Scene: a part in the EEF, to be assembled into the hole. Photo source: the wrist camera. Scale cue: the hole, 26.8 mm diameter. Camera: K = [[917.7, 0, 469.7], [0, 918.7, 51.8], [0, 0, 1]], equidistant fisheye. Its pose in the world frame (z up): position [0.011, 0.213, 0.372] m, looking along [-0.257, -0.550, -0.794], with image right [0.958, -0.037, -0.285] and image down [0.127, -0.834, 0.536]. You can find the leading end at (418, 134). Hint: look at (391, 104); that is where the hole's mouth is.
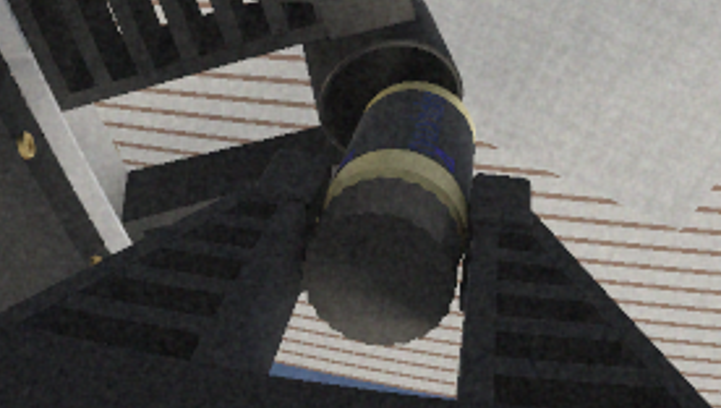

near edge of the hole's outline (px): (372, 50)
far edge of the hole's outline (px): (410, 153)
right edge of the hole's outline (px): (455, 81)
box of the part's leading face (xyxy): [370, 88, 465, 177]
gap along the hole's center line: 4.0 mm
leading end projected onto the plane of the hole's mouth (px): (413, 122)
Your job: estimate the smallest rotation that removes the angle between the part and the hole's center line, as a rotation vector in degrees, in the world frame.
[15, 17, -10]
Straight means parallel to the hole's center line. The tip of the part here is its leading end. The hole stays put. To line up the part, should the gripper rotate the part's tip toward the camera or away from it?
Rotate the tip 21° toward the camera.
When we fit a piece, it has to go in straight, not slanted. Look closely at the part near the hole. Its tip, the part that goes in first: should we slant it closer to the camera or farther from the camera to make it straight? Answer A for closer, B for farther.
A
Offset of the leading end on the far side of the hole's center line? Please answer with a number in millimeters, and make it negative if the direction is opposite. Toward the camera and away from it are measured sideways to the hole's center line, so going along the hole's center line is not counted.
6.0
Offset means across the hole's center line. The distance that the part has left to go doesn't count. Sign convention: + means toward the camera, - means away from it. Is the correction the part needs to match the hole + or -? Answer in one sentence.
The correction is +.
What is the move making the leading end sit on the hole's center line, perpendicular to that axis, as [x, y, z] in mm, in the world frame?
[-3.4, 5.3, 2.1]
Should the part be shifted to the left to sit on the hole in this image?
Yes
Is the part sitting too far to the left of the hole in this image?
No
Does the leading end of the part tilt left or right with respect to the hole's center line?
right
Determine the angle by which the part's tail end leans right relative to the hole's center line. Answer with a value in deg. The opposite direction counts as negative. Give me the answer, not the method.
-13
